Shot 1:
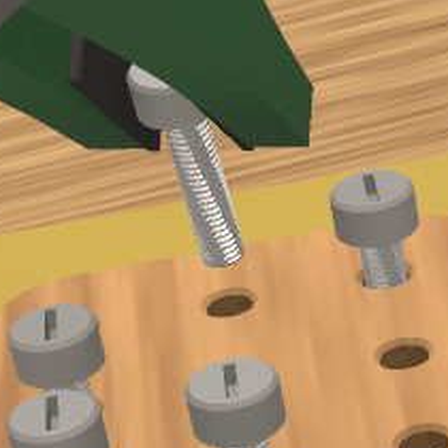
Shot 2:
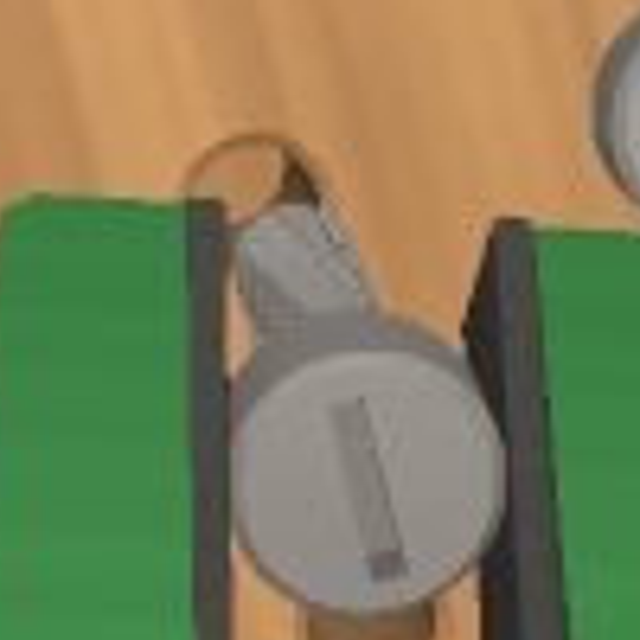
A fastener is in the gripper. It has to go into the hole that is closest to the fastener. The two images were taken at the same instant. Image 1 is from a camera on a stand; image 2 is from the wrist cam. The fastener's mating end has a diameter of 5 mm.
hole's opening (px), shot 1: (228, 302)
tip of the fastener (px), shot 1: (223, 255)
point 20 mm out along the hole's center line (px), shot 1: (196, 144)
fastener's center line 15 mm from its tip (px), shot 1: (192, 145)
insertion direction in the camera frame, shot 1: [0.13, 0.82, 0.56]
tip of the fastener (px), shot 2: (294, 261)
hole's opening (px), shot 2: (256, 213)
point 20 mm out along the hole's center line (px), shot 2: (315, 298)
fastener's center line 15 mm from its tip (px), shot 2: (335, 388)
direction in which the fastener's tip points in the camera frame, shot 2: [-0.09, -0.23, 0.97]
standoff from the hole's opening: 7 mm
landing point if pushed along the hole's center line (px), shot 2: (275, 234)
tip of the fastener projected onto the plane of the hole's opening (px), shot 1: (233, 306)
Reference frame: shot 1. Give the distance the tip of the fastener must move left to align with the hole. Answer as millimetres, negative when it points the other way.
0
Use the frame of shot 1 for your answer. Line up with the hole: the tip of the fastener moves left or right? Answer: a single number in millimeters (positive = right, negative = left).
0
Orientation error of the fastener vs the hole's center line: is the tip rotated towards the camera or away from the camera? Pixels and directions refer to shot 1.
away
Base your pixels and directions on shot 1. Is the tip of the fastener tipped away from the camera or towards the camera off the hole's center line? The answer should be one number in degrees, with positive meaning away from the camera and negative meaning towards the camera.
+7
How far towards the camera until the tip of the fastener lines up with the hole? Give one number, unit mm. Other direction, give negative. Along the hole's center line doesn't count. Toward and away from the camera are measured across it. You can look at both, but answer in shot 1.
-1
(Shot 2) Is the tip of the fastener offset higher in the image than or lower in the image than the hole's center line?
lower
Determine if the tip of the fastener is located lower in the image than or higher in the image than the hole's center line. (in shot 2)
lower
